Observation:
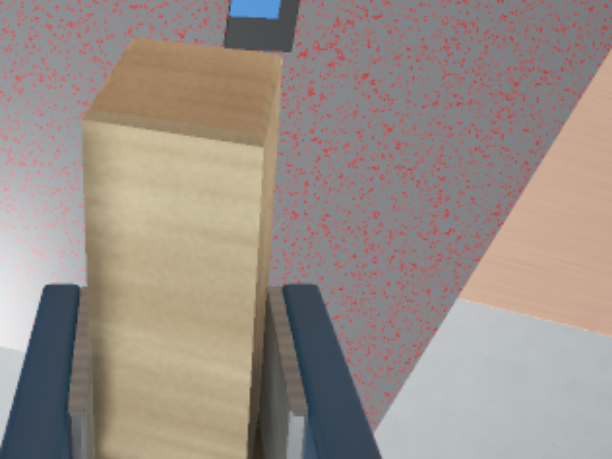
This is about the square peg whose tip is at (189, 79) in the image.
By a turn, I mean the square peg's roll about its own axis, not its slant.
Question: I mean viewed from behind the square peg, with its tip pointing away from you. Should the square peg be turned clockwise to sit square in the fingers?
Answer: yes

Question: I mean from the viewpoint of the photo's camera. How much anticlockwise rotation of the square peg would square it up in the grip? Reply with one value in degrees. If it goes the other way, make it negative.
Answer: +15

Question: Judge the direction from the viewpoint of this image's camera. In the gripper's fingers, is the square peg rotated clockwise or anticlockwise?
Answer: clockwise
